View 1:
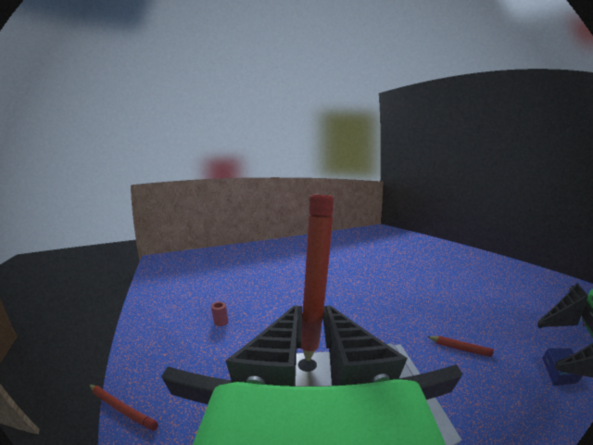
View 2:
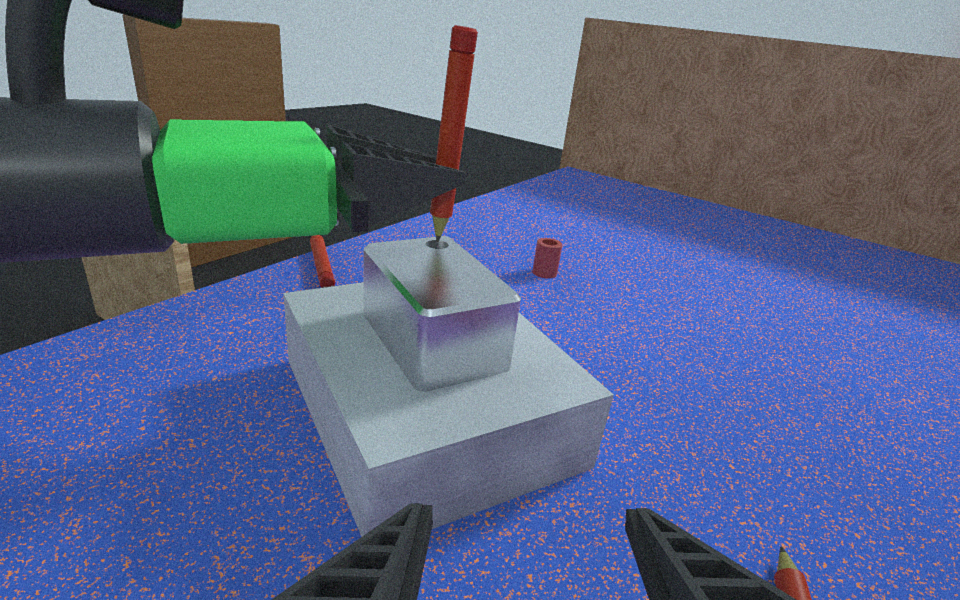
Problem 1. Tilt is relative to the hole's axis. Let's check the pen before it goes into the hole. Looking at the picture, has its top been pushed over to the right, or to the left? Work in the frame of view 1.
Right
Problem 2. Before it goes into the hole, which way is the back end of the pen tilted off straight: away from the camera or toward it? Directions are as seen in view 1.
The back end is tilted 2.7° away from the camera.
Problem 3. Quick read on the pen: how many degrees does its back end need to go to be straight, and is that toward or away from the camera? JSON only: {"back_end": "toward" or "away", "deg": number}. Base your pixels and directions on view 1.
{"back_end": "toward", "deg": 2.7}
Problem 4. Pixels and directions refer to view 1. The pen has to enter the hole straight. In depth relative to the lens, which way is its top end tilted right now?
Away from the lens
